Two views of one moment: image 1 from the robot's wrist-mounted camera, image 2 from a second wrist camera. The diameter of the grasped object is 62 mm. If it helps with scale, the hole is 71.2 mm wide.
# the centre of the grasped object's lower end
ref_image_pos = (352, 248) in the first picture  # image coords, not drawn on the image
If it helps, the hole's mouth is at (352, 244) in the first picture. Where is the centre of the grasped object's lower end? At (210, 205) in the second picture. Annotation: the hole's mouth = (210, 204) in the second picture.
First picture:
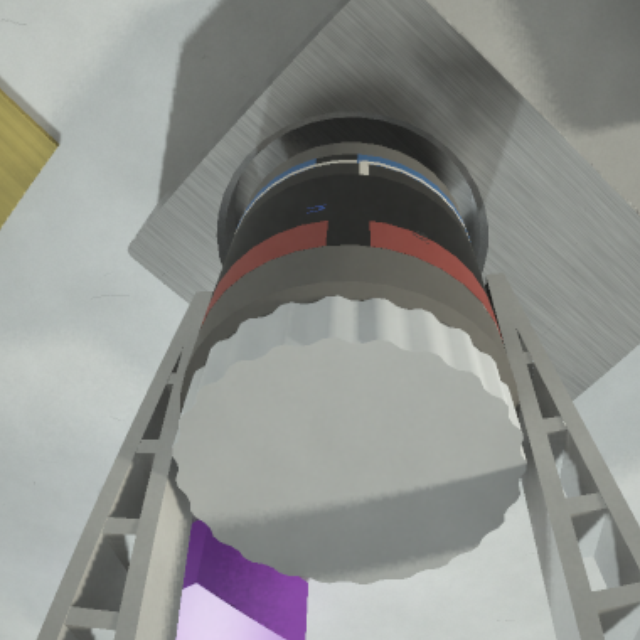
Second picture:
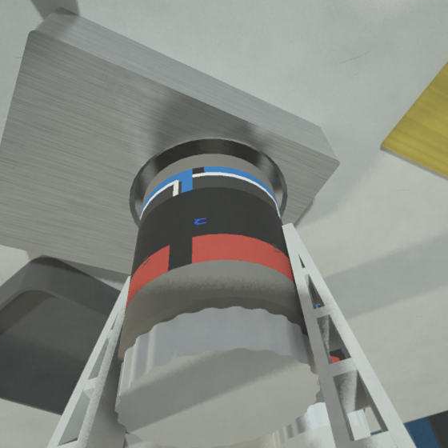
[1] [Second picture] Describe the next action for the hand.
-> It's lined up and straight, so guide it straight in.
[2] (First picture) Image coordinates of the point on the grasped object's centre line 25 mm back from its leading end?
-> (351, 294)
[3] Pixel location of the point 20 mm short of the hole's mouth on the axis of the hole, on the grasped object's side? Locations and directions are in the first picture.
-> (351, 279)
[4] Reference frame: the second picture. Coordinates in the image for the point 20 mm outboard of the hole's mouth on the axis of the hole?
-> (212, 234)
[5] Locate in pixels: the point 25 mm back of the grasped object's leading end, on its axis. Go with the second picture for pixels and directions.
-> (212, 244)
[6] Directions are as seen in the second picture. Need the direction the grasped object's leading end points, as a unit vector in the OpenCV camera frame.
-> [-0.13, -0.56, 0.82]
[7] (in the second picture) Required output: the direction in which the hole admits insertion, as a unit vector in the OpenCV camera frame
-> [-0.14, -0.56, 0.81]
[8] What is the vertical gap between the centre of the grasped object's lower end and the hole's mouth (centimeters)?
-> 0.2
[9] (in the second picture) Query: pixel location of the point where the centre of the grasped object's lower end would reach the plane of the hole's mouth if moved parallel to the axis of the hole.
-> (210, 203)
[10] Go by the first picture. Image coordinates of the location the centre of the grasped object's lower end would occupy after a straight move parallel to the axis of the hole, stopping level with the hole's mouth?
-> (352, 245)
